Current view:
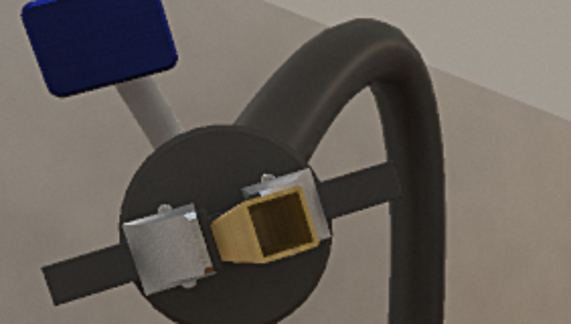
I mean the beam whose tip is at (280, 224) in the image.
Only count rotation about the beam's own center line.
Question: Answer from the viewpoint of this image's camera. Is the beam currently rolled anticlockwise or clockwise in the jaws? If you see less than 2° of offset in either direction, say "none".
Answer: none
